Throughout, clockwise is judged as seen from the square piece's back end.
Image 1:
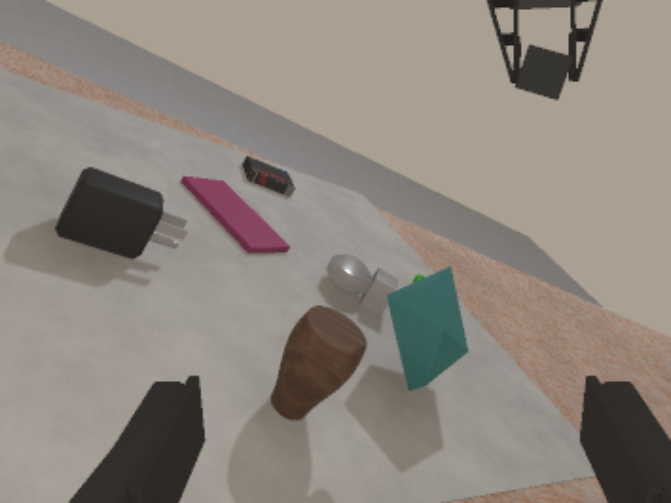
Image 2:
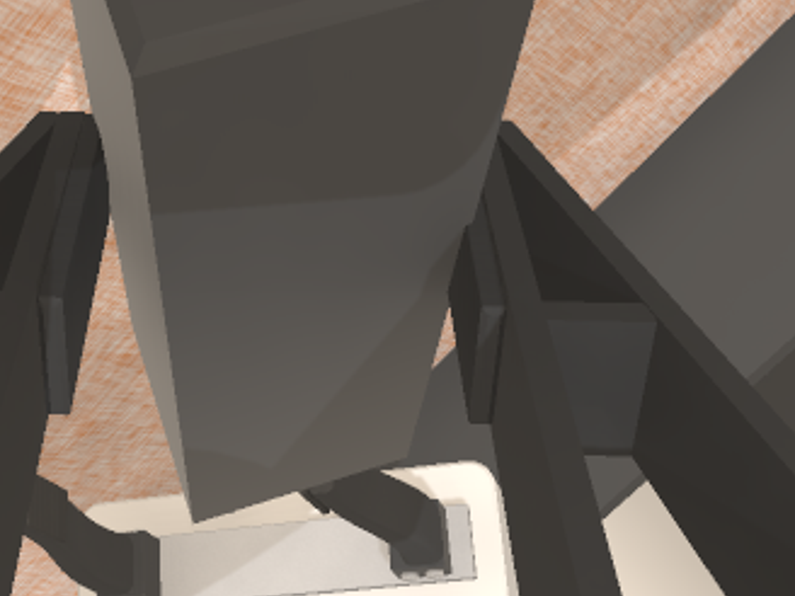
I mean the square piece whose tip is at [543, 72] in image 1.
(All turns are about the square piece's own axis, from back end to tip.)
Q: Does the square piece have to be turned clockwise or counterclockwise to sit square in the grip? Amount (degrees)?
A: 19° clockwise
